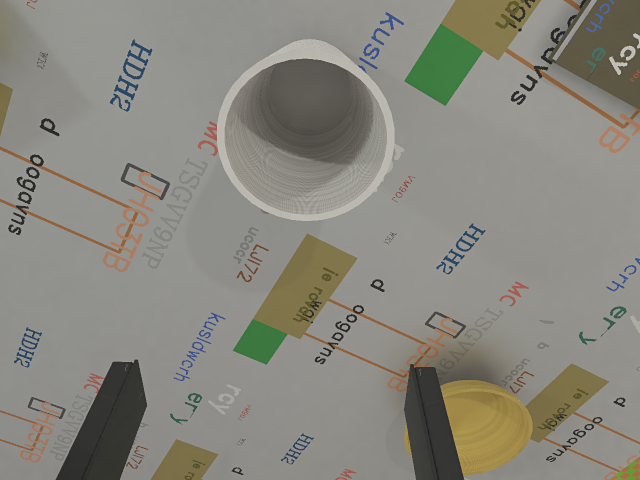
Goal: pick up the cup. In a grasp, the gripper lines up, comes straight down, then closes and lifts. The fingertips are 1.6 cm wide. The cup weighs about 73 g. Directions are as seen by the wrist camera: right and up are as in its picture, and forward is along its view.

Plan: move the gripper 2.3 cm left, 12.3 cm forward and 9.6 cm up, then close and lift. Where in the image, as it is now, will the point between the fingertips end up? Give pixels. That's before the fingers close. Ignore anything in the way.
(248, 120)

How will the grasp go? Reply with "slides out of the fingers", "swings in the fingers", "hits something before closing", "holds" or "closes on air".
holds

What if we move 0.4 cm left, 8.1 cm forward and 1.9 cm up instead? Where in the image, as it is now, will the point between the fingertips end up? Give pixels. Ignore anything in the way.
(282, 284)
